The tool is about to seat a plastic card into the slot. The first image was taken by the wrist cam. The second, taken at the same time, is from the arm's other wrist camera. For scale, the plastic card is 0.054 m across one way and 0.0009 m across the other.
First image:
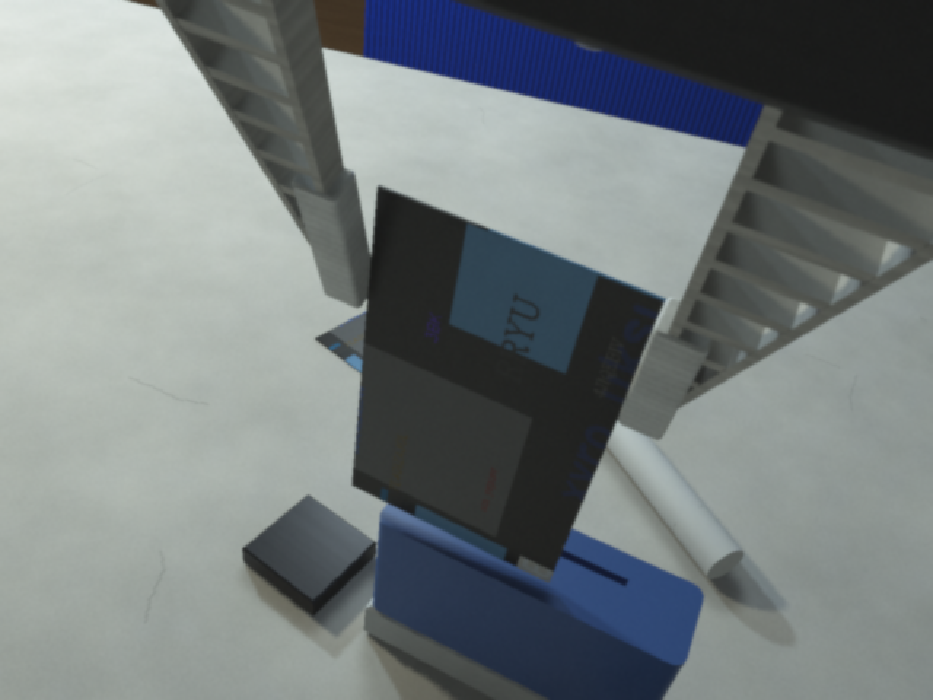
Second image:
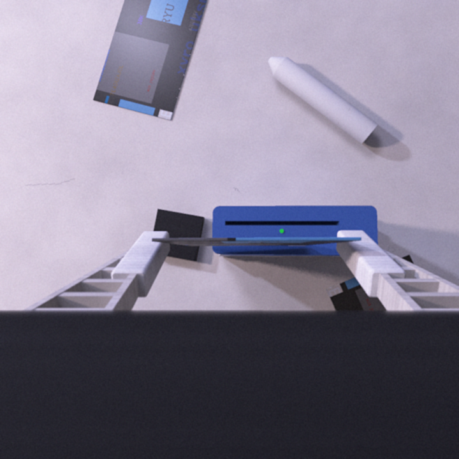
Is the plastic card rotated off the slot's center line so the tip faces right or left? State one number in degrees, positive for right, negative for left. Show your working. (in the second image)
Tip at x=248, y=244
50 mm back along its center line: x=251, y=242
If it were straight, that would be at x=245, y=239
The difference has a component of 5.9 px right
At about 2.85 px/mm, that's 5.9 / 2.85 = 2.1 mm
Its back end leans asin(2.1 / 50) = 2° that way, so its tip points left
Answer: -2
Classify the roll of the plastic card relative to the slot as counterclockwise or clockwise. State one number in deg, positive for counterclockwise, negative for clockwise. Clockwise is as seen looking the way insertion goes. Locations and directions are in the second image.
1
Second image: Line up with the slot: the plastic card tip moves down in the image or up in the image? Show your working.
Tip at x=248, y=244, slot at x=281, y=223
Gap along the axis ≈ 2.6 mm
Pushed straight in, it lands at x=248, y=245
Its miss has a component of 21.9 px down in the image
Scale that way ≈ 2.05 px/mm
Offset = 21.9 / 2.05 = 10.7 mm
Answer: Up
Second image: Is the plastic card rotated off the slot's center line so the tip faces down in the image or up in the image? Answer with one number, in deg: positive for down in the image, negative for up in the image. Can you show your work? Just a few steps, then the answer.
Tip at x=248, y=244
50 mm back along its center line: x=251, y=242
If it were straight, that would be at x=245, y=239
The difference has a component of 3.2 px down in the image
At about 2.84 px/mm, that's 3.2 / 2.84 = 1.1 mm
Its back end leans asin(1.1 / 50) = 1° that way, so its tip points up in the image
Answer: -1
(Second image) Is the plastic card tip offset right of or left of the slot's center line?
Left
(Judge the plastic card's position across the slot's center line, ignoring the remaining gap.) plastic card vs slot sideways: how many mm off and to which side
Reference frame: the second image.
16.1 mm, left
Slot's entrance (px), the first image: x=523, y=535
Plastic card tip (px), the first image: x=448, y=532
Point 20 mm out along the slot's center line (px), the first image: x=537, y=483
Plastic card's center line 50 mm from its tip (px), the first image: x=481, y=388
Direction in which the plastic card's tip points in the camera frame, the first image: [-0.16, 0.72, 0.68]
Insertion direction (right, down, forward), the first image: [-0.13, 0.75, 0.65]
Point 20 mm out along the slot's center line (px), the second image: x=284, y=218
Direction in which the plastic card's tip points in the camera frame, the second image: [0.03, 0.06, 1.00]
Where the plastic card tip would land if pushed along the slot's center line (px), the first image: x=446, y=538
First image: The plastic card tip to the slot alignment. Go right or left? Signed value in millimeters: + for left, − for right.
-18.2
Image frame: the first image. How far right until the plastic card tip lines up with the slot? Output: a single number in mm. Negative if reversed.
18.2
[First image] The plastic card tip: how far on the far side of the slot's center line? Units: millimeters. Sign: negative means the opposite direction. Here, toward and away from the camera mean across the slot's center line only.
-6.6
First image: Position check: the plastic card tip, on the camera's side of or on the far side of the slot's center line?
Camera's side
